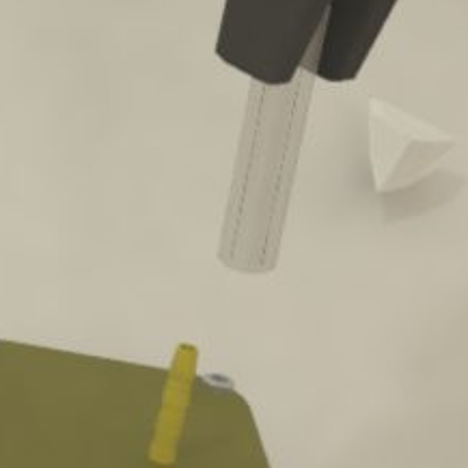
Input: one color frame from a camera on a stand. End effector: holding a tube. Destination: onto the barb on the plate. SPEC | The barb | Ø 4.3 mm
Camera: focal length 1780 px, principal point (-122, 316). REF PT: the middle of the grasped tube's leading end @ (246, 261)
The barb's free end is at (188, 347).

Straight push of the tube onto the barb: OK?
No. Tilt the tube's tail end 2.6 degrees right and 8.2 degrees farther from the camera, pivoting on its leading end. Shift the tube 5.4 mm left and 2.6 mm farther from the camera. Then push it straight on.

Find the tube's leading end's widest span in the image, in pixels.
59 px

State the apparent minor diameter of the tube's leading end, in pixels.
24 px

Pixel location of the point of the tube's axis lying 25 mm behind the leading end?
(277, 106)

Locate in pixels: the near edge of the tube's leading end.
(243, 273)

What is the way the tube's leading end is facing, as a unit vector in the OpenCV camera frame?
[-0.08, 0.88, 0.47]

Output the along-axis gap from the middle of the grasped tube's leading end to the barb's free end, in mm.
16.5 mm

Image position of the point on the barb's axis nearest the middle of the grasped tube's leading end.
(212, 248)
